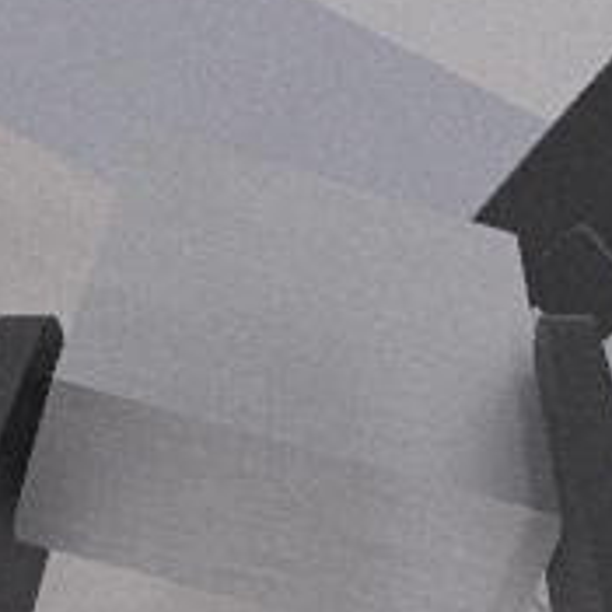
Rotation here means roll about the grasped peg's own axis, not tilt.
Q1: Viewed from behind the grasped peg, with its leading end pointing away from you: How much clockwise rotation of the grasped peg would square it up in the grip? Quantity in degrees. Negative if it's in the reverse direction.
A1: -18

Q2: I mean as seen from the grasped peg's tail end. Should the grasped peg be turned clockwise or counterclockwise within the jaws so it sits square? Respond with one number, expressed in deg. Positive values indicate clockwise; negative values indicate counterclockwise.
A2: -18

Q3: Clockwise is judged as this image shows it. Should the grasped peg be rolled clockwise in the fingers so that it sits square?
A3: No

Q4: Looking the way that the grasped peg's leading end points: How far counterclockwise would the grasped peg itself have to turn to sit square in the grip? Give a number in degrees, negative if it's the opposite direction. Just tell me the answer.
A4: +18
